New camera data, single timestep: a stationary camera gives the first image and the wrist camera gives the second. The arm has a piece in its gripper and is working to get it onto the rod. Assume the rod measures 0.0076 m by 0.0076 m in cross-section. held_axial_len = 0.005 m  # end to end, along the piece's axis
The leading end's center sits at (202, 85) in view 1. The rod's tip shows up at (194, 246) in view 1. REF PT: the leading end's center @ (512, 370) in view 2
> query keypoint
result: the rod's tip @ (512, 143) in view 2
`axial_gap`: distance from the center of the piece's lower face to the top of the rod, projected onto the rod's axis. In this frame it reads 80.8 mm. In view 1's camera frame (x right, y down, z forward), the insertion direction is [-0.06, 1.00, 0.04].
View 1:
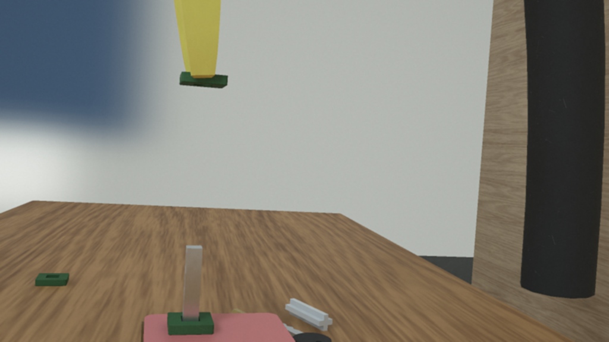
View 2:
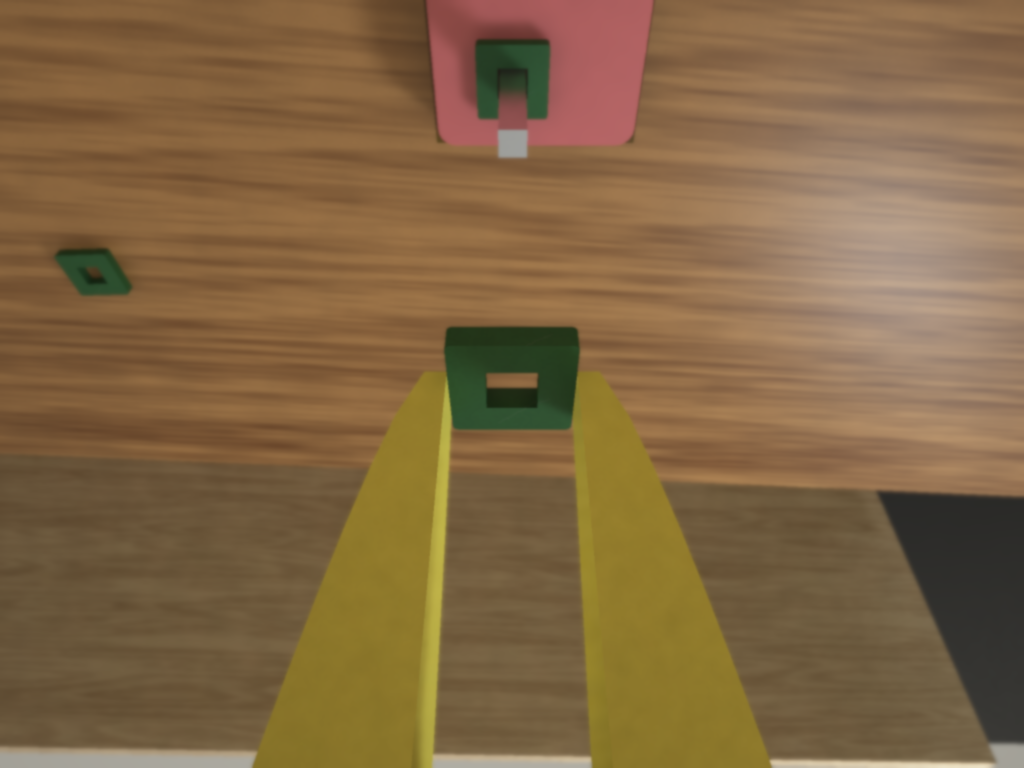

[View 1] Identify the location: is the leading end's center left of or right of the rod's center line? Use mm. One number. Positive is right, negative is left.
-0.3

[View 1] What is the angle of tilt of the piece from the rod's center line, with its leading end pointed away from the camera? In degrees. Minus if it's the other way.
0

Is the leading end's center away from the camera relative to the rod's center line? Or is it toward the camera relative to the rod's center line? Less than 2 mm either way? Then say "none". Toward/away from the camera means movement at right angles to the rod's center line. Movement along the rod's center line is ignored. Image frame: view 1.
none
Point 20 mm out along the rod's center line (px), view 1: (196, 207)
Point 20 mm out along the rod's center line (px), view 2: (512, 184)
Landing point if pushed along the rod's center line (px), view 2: (512, 145)
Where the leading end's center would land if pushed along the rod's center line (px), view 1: (193, 246)
